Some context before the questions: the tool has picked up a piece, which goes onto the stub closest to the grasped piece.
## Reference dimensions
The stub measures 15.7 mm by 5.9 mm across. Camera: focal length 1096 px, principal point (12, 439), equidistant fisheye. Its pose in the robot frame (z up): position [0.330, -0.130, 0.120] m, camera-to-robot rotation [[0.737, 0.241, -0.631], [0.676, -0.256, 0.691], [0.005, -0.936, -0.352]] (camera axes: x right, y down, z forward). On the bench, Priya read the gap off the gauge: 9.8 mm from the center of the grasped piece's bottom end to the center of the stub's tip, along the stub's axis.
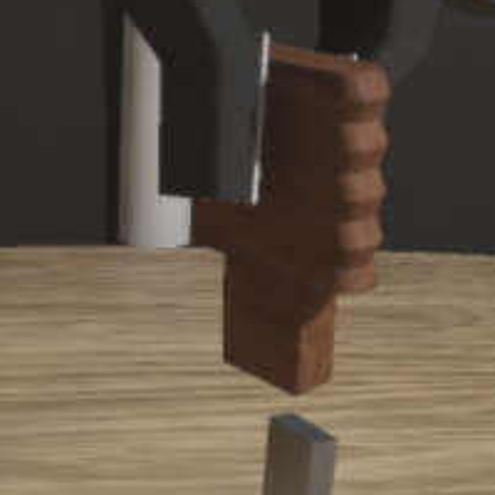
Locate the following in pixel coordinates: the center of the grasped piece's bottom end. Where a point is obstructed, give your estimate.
(276, 370)

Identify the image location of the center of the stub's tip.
(303, 427)

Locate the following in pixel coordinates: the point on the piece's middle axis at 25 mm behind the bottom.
(280, 248)

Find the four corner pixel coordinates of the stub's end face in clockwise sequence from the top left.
(269, 415), (294, 412), (338, 439), (312, 442)

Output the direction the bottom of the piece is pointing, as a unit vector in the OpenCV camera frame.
[0.07, 0.86, 0.50]

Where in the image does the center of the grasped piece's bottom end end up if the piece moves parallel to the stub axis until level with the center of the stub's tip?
(272, 418)

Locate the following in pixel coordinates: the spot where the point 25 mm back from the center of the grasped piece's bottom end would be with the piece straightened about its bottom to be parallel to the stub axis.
(285, 242)

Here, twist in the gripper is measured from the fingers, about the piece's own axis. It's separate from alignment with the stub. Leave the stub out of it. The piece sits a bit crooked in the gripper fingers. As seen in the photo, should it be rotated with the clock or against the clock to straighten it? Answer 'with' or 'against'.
with

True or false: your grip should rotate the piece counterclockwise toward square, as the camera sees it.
False

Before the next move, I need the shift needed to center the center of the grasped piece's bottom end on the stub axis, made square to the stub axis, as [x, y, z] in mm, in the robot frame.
[6.9, 0.1, 0.0]

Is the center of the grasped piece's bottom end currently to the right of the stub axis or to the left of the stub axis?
Left

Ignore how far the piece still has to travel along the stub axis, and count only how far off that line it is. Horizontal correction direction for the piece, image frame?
right

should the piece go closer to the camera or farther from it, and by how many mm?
closer to the camera, 3.1 mm

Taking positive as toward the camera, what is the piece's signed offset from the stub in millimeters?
-3.1 mm

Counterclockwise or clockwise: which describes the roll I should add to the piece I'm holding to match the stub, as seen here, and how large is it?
Clockwise, 15°.

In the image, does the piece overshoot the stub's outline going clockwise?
No.

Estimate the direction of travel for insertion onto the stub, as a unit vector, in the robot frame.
[0.00, 0.00, -1.00]

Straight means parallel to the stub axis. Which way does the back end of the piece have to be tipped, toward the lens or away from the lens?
Away from the lens

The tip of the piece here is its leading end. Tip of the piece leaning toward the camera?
No
